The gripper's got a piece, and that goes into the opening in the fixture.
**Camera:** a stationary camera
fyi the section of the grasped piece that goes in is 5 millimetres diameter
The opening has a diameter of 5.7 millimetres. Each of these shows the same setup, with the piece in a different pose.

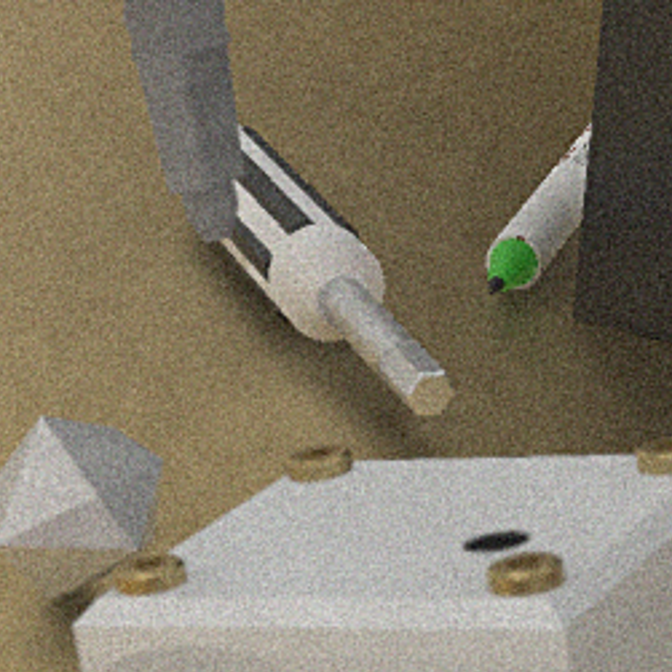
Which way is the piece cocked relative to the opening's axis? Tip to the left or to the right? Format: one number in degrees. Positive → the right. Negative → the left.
1

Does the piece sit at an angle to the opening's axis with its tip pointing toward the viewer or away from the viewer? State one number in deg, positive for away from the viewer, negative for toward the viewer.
-2

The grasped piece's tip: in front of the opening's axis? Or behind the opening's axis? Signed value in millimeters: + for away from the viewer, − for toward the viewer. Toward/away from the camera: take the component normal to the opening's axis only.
24.9
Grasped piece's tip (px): [217, 238]
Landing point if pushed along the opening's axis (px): [264, 504]
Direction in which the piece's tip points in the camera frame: [0.19, 0.93, 0.32]

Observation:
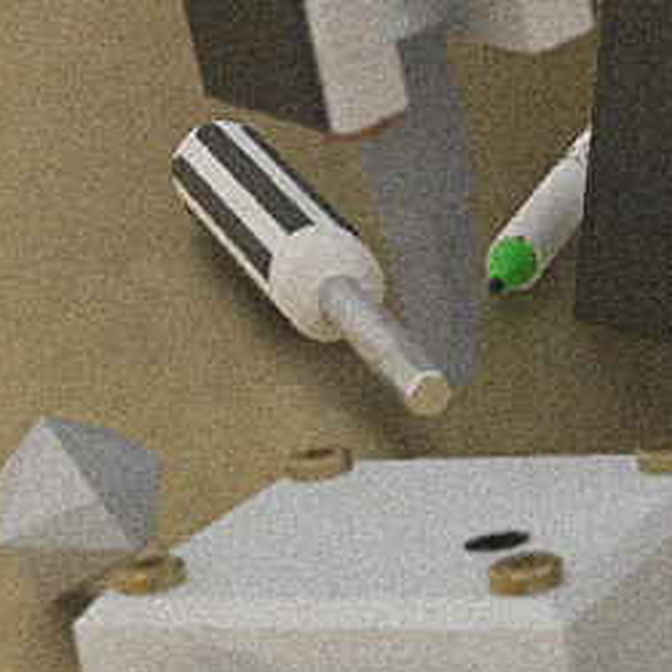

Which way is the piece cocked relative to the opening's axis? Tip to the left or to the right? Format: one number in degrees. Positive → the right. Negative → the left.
3

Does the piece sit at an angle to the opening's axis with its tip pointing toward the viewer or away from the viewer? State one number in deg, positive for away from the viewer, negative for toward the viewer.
9

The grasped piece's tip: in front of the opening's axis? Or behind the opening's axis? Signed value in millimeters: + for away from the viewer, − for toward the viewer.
6.9
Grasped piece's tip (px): [460, 377]
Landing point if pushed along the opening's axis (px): [482, 521]
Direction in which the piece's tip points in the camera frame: [0.22, 0.84, 0.49]

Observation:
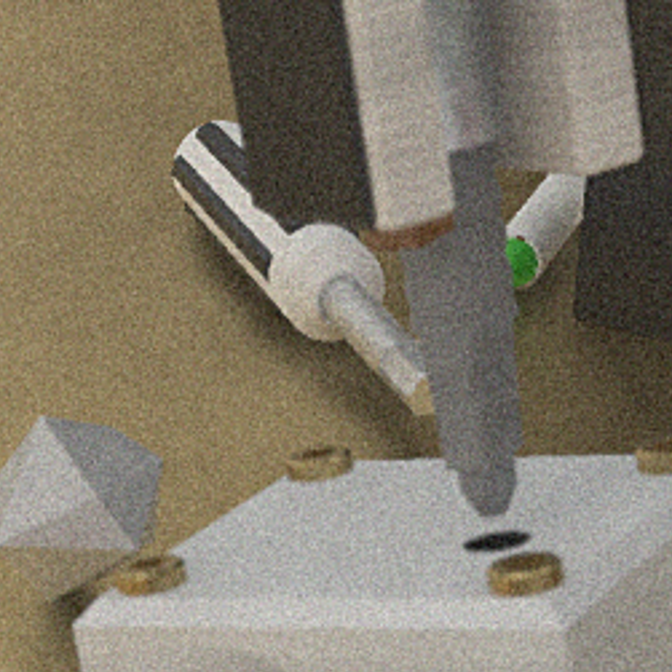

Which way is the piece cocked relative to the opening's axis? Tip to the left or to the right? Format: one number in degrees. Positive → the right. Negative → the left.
0

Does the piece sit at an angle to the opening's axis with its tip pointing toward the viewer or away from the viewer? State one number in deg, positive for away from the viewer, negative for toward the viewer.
0

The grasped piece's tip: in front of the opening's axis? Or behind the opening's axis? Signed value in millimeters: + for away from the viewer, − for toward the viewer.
-0.1
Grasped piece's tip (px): [493, 513]
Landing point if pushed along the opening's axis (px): [497, 541]
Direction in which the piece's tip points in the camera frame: [0.17, 0.92, 0.35]

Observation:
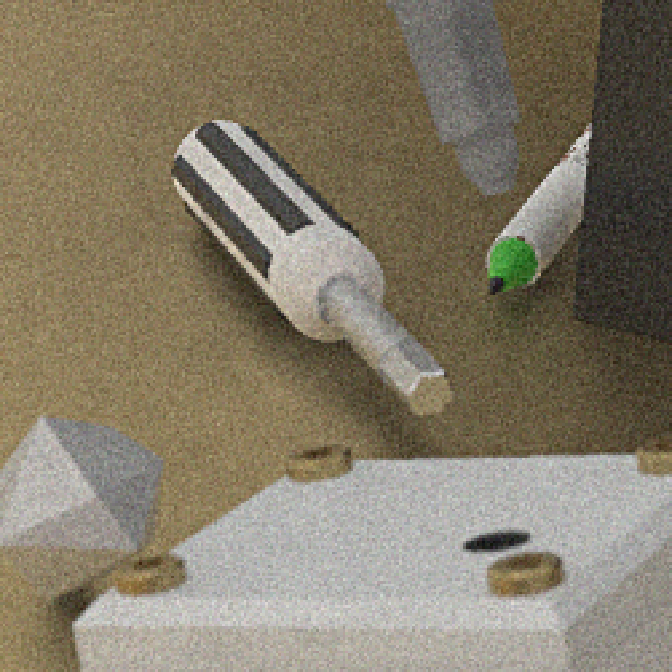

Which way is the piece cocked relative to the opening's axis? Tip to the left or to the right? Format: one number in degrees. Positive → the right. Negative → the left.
9

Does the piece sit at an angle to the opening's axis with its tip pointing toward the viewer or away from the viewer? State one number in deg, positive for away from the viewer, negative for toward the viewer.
-13

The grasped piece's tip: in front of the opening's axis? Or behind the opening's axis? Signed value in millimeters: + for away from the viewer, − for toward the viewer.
0.4
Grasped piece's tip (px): [499, 192]
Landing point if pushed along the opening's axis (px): [548, 532]
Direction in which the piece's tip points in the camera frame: [0.30, 0.95, 0.12]

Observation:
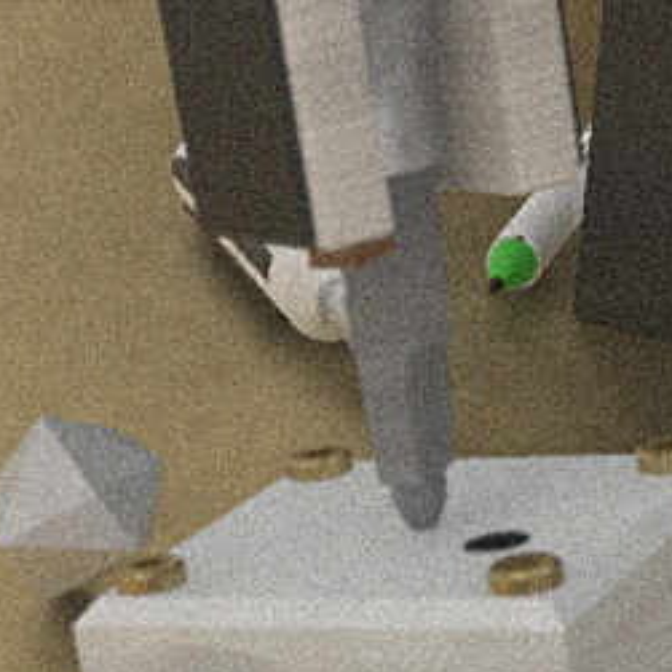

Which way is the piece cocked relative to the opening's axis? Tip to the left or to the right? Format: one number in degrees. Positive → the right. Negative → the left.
-2

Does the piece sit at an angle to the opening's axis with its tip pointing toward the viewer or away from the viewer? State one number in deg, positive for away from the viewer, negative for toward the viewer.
1

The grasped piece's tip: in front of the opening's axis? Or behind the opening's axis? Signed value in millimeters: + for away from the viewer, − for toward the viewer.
5.6
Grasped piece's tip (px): [423, 527]
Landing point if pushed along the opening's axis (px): [424, 535]
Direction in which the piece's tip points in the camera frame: [0.13, 0.92, 0.37]
